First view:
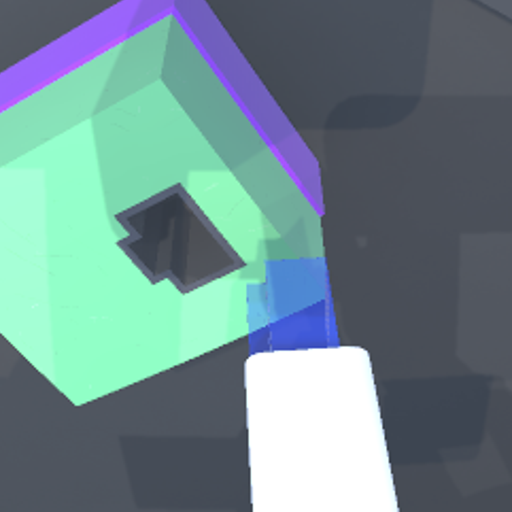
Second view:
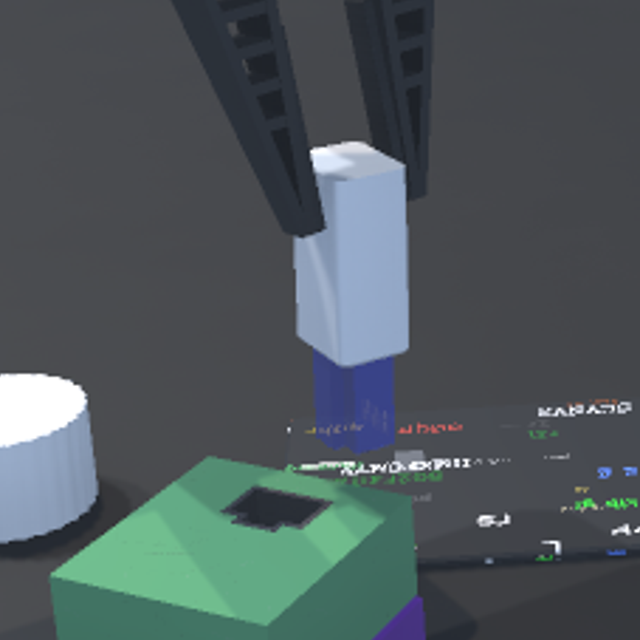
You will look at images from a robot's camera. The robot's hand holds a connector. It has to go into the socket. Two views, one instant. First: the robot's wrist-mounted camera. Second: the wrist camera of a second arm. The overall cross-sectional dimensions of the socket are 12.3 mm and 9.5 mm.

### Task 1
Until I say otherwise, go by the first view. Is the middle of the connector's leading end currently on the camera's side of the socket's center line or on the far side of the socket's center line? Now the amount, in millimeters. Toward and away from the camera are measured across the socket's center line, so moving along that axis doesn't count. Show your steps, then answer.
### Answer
The first view: leading end at (296, 295), socket at (181, 241)
The second view: leading end at (356, 435), socket at (277, 507)
Let g be the gap along the axis, d the offset away from the first view's camera, and s the offset to the right in the first view
s ≈ 13.3 mm
In the first view it looks 5.0 mm out along the axis: 0.62 g + 0.78 d - 0.07 s = 5.0
In the second view it looks 9.4 mm out along the axis: 0.89 g - 0.42 d + 0.17 s = 9.4
Solving: g = 8.4 mm, d = 0.9 mm
=> far side, 0.9 mm
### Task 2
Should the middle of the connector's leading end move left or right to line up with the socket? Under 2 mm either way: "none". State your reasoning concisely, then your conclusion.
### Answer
Leading end at (296, 295), socket at (181, 241)
Gap along the axis ≈ 8.4 mm
Pushed straight in, it lands at (292, 249)
Its miss has a component of 112.0 px right
Scale that way ≈ 8.42 px/mm
Offset = 112.0 / 8.42 = 13.3 mm
=> left
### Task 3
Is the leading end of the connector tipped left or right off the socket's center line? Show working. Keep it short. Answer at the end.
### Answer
Leading end at (296, 295)
20 mm back along its center line: (311, 433)
If it were straight, that would be at (305, 430)
The difference has a component of 6.7 px right
At about 10.39 px/mm, that's 6.7 / 10.39 = 0.6 mm
Its tail end leans asin(0.6 / 20) = 2° that way, so its leading end points left
=> left
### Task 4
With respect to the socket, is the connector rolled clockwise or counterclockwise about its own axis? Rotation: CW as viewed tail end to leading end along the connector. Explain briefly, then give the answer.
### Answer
Across its leading end, its midline runs from (256, 298) to (335, 293)
Matched to the socket, that would run from (262, 311) to (330, 279)
So it's rolled about 30° clockwise
=> clockwise
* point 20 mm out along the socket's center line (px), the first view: (170, 360)
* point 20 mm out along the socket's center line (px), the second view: (266, 384)
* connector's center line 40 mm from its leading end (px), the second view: (348, 184)
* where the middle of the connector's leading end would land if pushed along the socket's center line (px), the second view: (360, 485)
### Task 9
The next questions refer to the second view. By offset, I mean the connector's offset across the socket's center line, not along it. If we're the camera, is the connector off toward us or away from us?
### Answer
away from us
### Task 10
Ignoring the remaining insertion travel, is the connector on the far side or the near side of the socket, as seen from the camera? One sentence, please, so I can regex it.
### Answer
It is on the far side.
